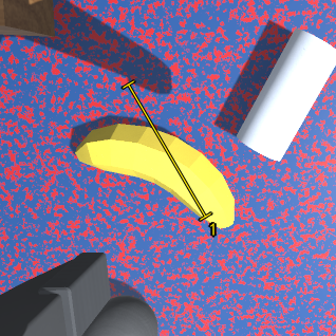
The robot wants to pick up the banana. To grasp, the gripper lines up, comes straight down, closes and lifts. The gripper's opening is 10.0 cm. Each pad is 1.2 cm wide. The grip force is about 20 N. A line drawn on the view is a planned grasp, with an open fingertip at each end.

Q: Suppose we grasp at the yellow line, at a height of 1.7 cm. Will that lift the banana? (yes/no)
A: no
